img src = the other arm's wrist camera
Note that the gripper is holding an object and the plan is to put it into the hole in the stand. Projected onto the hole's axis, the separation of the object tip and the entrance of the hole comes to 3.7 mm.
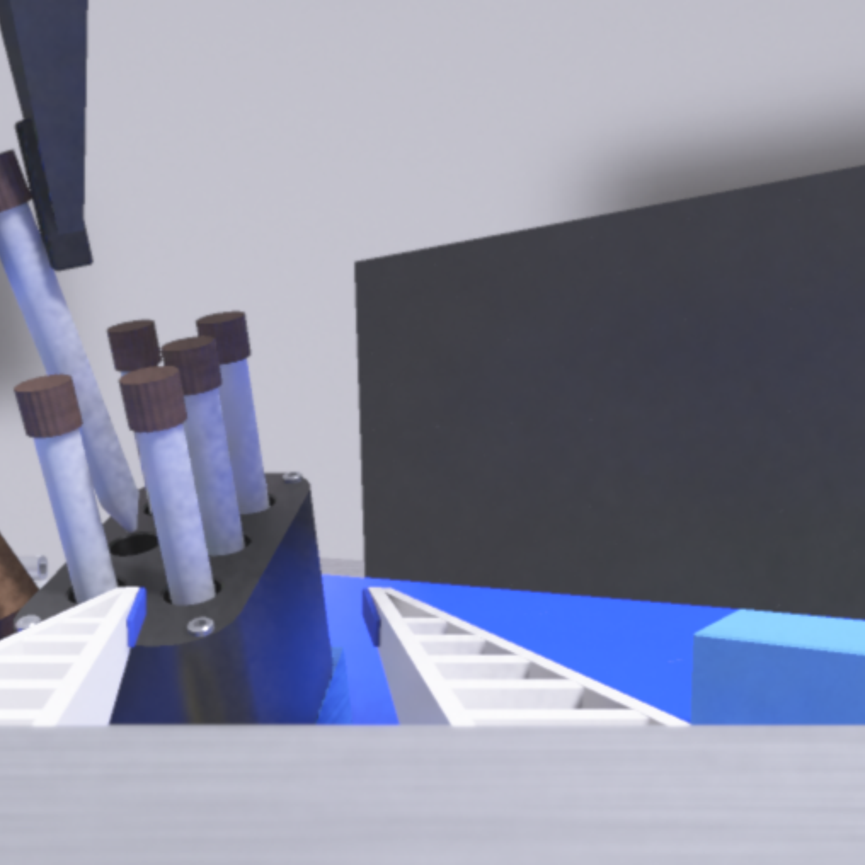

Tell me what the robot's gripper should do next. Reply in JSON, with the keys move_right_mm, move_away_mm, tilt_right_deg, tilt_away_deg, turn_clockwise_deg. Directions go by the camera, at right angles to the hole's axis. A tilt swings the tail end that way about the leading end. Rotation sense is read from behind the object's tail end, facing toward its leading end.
{"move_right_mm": -0.1, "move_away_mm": 1.2, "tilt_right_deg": 8, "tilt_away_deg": 1, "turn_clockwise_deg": 0}

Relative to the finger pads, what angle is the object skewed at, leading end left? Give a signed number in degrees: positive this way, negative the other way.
-8

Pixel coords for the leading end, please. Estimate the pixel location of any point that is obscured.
(131, 529)

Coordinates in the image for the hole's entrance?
(134, 543)

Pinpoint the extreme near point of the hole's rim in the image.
(137, 553)

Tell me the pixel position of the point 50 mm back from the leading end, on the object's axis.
(41, 300)

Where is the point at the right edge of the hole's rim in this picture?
(160, 537)

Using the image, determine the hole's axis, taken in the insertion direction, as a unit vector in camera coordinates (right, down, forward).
[0.15, 0.87, 0.47]

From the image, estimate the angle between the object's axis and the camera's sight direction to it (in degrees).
67°

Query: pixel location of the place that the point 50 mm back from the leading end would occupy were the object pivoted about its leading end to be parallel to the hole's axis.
(77, 290)

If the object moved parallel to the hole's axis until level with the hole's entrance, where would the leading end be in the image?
(135, 545)
